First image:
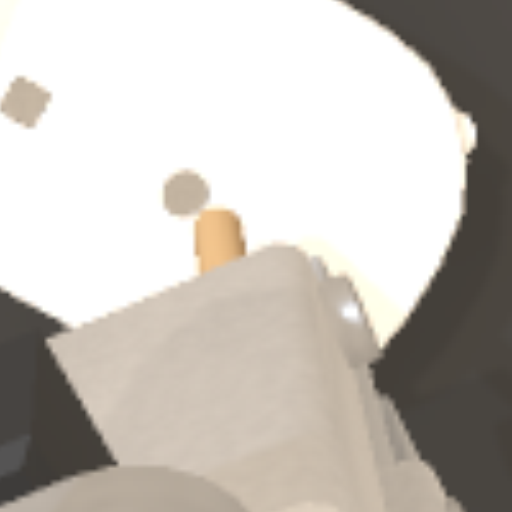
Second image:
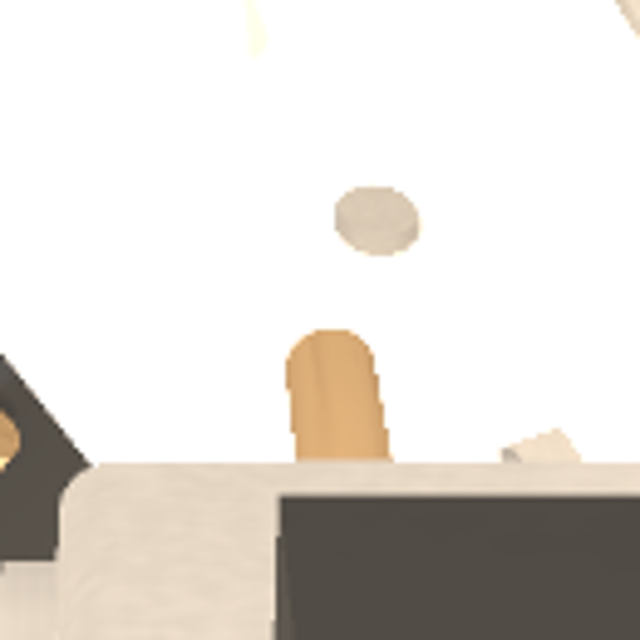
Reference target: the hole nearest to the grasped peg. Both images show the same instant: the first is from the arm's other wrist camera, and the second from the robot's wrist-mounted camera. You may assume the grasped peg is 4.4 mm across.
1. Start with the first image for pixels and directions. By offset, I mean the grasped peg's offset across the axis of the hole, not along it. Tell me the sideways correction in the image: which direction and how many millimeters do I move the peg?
Left, 1.0 mm

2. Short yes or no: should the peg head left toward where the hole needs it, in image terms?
Yes

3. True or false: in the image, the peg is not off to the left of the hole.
True

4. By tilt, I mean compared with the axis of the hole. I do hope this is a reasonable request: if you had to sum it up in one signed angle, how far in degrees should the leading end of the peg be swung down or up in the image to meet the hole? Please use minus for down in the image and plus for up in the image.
-16.1°

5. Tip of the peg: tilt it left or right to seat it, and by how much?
Left by 4.3°

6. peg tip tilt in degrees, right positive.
4.3

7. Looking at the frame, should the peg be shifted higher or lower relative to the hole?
Higher
